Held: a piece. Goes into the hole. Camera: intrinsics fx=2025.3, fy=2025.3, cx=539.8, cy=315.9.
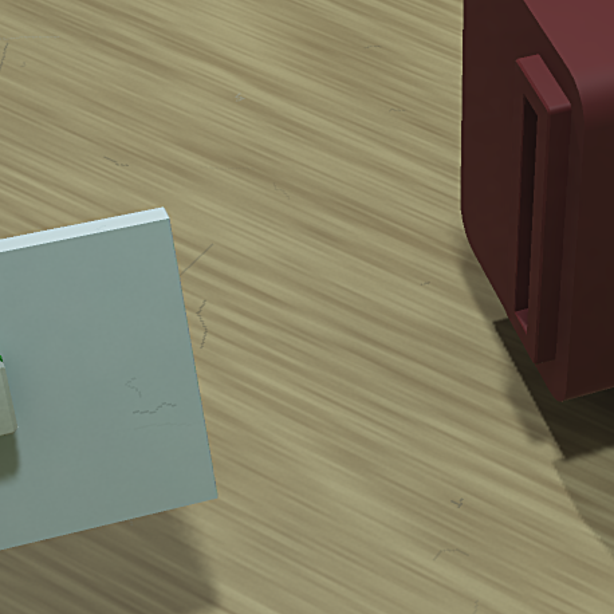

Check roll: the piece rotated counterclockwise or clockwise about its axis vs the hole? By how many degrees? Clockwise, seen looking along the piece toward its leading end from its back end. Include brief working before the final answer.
Across its leading end, its midline runs from (166,212) to (215,490)
Matched to the hole, that would run from (178,242) to (204,458)
So it's rolled about 21° counterclockwise
So: counterclockwise, 21 degrees
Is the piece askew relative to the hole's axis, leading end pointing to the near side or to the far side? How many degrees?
near side, 2 degrees
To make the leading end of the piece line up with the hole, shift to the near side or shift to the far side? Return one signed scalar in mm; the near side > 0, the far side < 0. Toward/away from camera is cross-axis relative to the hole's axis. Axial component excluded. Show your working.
Leading end at (192,356), hole at (525,219)
Gap along the axis ≈ 65.0 mm
Pushed straight in, it lands at (551,265)
Its miss has a component of 14.8 px to the near side
Scale that way ≈ 1.68 px/mm
Offset = 14.8 / 1.68 = 8.8 mm
So: -8.8
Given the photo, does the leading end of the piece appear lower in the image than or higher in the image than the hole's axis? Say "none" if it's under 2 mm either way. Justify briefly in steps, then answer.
Leading end at (192,356), hole at (525,219)
Gap along the axis ≈ 65.0 mm
Pushed straight in, it lands at (551,265)
Its miss has a component of 51.0 px toward the bottom of the picture
Scale that way ≈ 5.61 px/mm
Offset = 51.0 / 5.61 = 9.1 mm
So: lower
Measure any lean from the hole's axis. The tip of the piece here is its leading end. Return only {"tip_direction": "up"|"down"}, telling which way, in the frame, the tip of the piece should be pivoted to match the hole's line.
{"tip_direction": "up"}
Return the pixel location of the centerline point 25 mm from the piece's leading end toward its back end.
(41,389)
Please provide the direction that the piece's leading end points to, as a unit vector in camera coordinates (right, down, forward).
[0.94, -0.21, 0.26]
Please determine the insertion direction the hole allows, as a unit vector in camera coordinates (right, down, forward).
[0.93, -0.24, 0.29]
